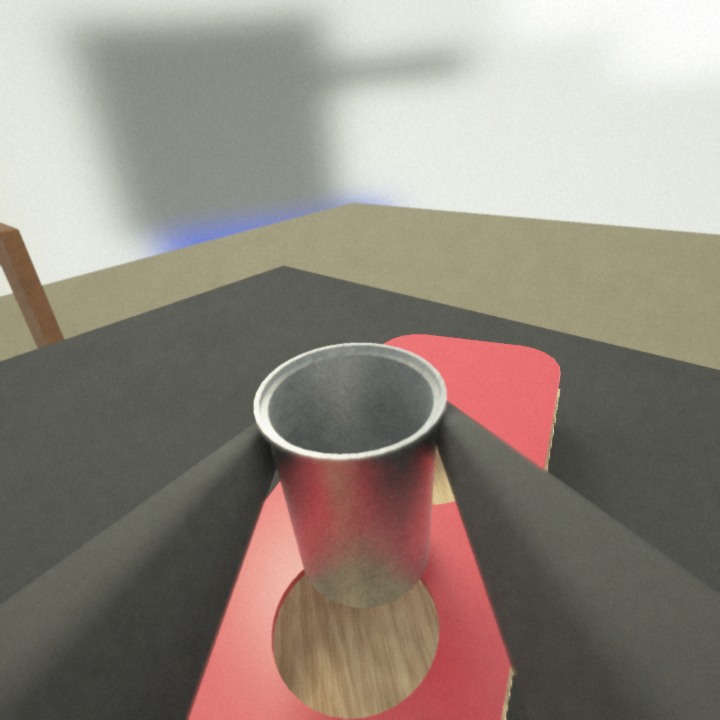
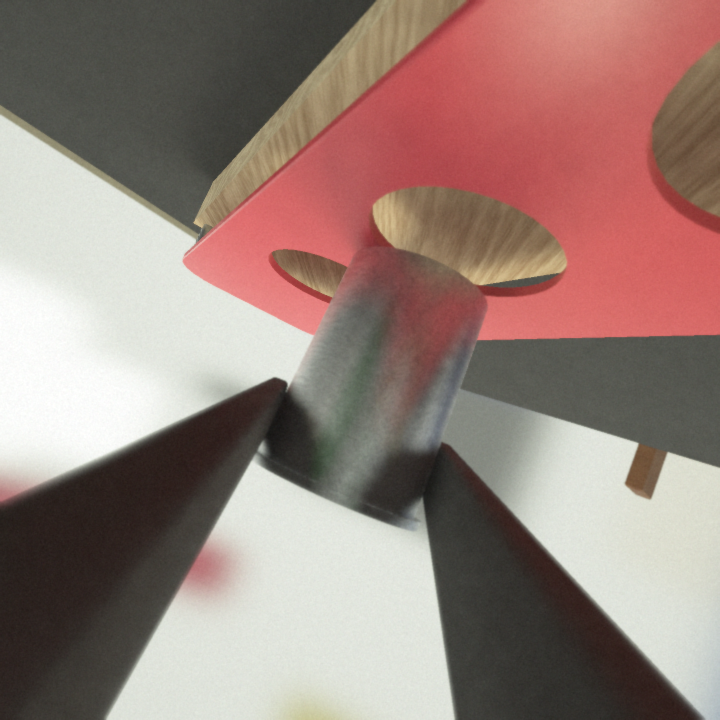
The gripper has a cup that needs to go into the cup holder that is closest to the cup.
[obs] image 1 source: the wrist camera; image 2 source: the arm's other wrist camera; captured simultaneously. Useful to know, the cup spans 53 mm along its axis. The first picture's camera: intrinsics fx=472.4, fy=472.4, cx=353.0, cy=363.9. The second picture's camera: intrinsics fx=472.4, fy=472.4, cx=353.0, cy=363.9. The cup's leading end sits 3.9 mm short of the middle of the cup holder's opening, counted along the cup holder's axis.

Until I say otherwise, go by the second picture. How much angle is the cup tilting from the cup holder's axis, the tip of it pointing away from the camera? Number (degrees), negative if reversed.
0
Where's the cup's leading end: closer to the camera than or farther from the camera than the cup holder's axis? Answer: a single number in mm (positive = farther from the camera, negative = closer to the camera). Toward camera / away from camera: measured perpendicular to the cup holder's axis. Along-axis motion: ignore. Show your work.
The second picture: tip at [417, 287], cup holder at [461, 250]
The first picture: tip at [364, 545], cup holder at [354, 620]
Let g be the gap along the axis, d the offset away from the second picture's camera, and s the offset to the right in the second picture
s ≈ -6.3 mm
In the second picture it looks 11.3 mm out along the axis: 0.89 g + 0.45 d + 0.02 s = 11.3
In the first picture it looks 16.9 mm out along the axis: 0.49 g + 0.87 d + 0.03 s = 16.9
Solving: g = 4.1 mm, d = 17.4 mm
Final answer: 17.4
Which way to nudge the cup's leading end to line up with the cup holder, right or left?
right
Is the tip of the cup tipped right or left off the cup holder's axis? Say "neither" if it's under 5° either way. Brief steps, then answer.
Tip at [417, 287]
50 mm back along its center line: [336, 480]
If it were straight, that would be at [344, 483]
The difference has a component of 8.9 px left
At about 4.43 px/mm, that's 8.9 / 4.43 = 2.0 mm
Its back end leans asin(2.0 / 50) = 2° that way, so its tip points right
Final answer: neither
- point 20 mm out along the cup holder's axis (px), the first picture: [344, 572]
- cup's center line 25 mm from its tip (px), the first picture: [358, 481]
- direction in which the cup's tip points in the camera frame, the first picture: [0.08, 0.84, 0.54]
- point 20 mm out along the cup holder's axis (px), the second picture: [430, 337]
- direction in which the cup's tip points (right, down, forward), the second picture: [0.39, -0.90, 0.18]
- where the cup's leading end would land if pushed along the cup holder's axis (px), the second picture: [423, 273]
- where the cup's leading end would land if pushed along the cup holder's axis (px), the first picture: [366, 554]
